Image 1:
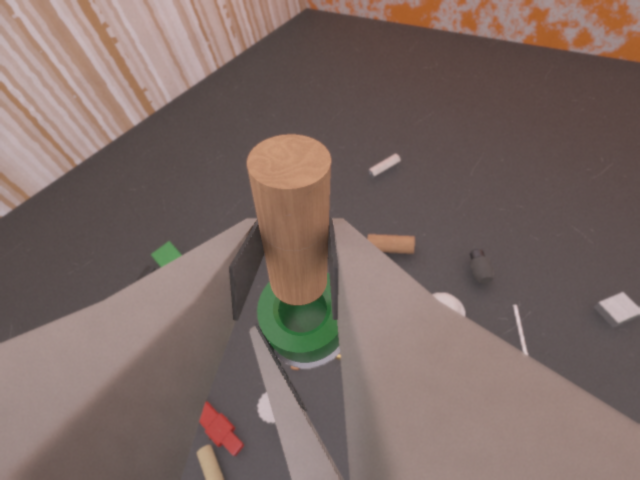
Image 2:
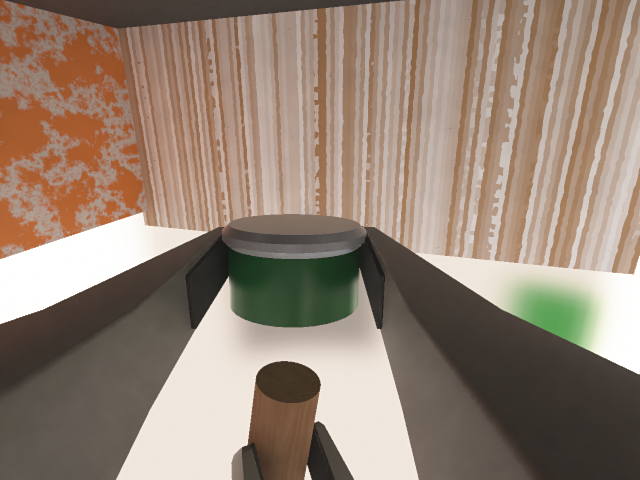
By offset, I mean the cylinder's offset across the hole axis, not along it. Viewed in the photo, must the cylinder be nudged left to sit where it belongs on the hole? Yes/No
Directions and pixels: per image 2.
No
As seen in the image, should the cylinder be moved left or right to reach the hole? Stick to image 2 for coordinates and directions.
Right
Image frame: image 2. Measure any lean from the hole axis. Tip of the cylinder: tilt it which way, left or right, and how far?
7° to the left
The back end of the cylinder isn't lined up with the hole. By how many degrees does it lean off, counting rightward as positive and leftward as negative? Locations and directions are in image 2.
-7°
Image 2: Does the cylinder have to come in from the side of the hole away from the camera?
No
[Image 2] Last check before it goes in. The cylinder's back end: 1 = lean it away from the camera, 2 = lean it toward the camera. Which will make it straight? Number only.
2
